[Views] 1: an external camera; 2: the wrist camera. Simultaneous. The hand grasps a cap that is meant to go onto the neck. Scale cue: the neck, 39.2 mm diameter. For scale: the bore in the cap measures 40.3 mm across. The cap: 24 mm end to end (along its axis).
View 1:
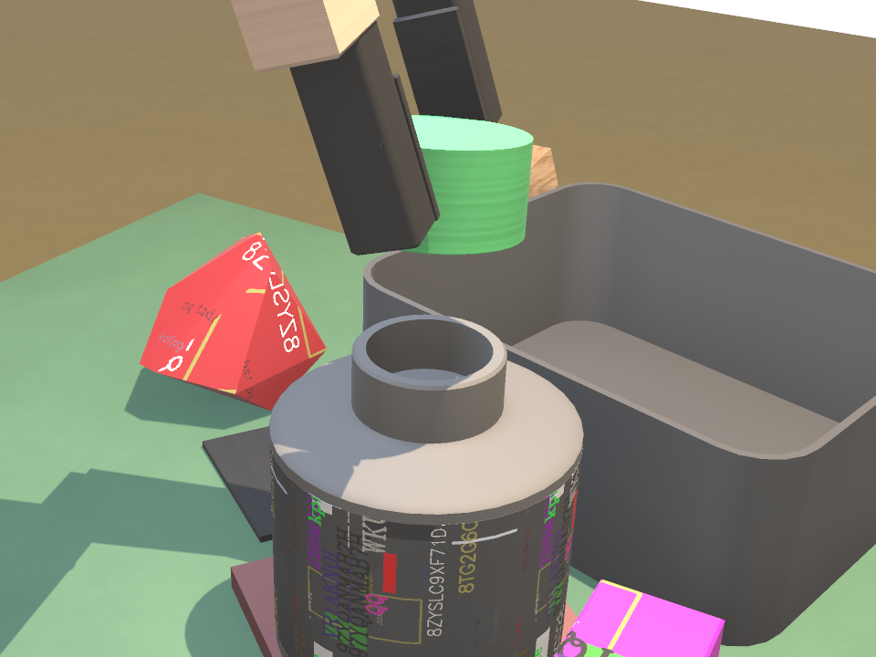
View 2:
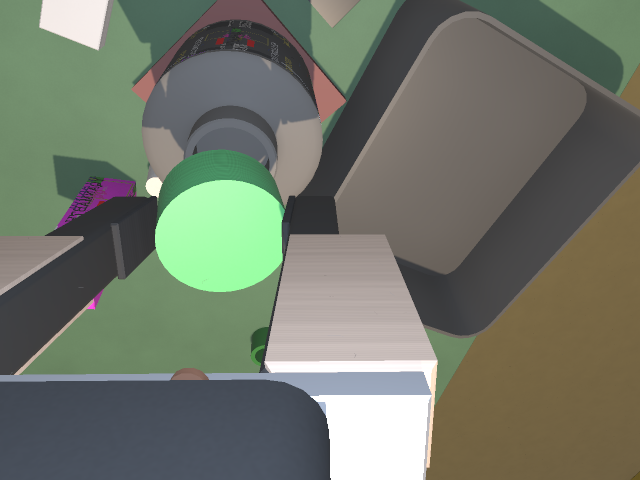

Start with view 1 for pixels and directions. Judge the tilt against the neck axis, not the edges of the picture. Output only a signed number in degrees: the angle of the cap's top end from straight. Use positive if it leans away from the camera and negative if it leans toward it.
8
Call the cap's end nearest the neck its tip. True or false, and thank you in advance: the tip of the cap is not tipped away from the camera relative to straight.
True
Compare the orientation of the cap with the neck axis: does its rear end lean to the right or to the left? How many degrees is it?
right, 1 degree
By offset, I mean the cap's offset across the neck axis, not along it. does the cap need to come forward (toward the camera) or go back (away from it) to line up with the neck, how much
back, 2 mm
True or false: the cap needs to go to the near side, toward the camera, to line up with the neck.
False
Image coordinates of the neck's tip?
[429, 348]
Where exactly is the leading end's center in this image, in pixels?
[434, 230]
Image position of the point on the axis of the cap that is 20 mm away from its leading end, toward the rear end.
[439, 147]
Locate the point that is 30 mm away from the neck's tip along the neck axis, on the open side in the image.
[433, 238]
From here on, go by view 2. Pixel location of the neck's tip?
[231, 163]
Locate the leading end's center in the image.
[220, 204]
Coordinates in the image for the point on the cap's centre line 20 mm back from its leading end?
[224, 234]
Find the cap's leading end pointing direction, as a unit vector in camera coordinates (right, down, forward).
[-0.24, -0.53, 0.81]
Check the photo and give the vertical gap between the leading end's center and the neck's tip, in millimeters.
33 mm
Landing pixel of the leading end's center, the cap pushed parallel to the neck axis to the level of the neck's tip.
[227, 164]
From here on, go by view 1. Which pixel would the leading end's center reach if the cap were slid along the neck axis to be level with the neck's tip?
[429, 351]
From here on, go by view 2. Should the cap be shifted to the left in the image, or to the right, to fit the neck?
It should be shifted to the right.
